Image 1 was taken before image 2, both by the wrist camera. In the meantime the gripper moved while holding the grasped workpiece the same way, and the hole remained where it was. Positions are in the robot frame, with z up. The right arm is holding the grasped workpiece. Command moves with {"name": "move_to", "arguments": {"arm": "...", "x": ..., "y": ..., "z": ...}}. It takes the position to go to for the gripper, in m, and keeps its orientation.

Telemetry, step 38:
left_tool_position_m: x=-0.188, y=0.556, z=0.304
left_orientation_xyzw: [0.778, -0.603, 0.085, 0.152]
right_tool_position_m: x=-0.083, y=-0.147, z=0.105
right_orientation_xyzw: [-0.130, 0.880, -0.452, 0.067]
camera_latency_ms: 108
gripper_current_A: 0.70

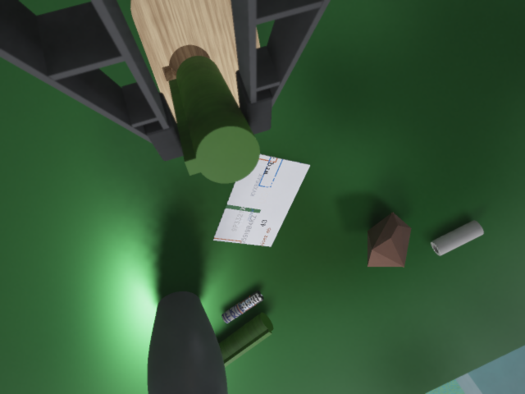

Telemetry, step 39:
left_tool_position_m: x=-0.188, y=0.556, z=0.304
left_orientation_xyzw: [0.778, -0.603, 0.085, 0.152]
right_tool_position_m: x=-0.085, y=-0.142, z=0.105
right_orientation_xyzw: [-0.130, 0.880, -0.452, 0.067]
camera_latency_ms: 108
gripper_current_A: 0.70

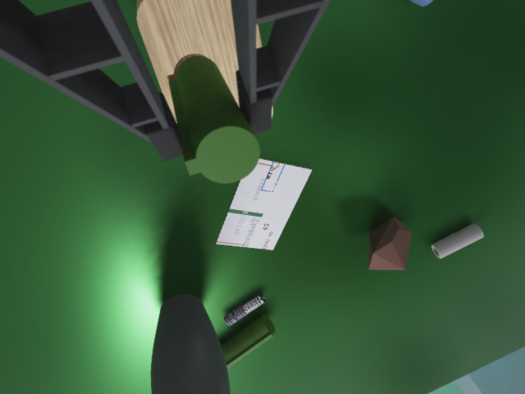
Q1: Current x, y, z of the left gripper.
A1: x=-0.188, y=0.556, z=0.304

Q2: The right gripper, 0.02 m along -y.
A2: {"name": "move_to", "arguments": {"arm": "right", "x": -0.085, "y": -0.162, "z": 0.105}}
